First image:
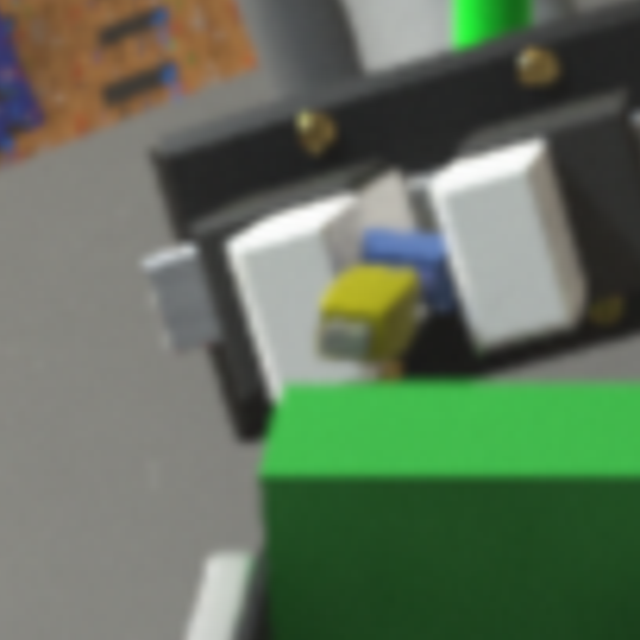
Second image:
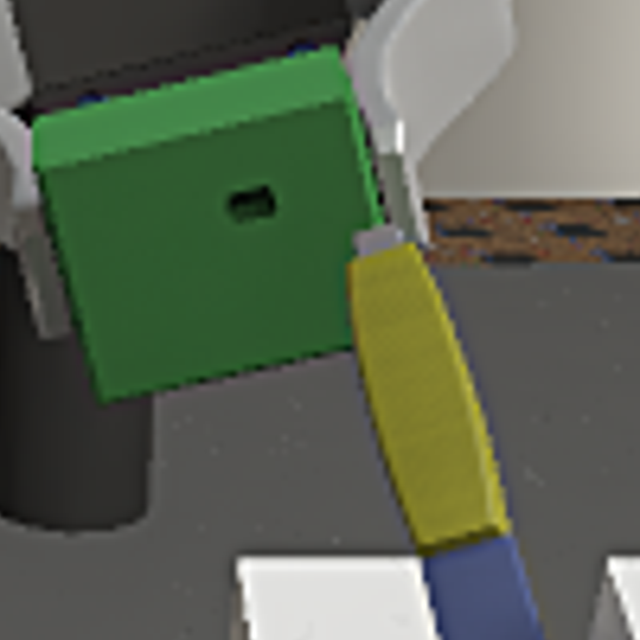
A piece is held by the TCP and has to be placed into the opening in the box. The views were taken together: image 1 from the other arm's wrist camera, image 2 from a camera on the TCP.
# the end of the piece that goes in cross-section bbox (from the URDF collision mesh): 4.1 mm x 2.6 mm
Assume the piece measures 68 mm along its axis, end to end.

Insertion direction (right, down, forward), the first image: [0.00, 0.52, -0.86]
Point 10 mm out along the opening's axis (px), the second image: (259, 238)
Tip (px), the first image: (342, 343)
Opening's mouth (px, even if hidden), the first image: (433, 476)
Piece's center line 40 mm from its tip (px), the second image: (469, 575)
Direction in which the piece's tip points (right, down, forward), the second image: [0.00, -0.54, 0.84]
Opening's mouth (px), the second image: (251, 204)
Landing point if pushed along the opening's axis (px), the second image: (348, 166)
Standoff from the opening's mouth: 21.5 mm
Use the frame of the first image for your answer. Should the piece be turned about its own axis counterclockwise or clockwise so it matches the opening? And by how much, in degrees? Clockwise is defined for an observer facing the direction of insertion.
Hard to tell from this view: somewhere between 31.0 degrees clockwise and 3.0 degrees counterclockwise. I'd look again from closer, or from another side.
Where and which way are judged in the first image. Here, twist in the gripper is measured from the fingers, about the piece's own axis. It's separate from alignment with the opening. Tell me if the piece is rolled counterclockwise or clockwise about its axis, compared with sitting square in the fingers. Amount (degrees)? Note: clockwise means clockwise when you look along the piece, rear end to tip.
Can't tell exactly from this view: somewhere between 0.0 degrees and 34.0 degrees counterclockwise. A closer look or another angle would help.
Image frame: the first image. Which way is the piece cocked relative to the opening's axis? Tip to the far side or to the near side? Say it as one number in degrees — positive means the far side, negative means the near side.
-17.0
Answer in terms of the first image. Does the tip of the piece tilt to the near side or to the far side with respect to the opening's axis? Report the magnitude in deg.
Near side, 17.0 degrees
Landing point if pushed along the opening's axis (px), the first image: (315, 460)
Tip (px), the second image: (377, 238)
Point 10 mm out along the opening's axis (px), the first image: (441, 418)
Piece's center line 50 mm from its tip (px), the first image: (402, 277)
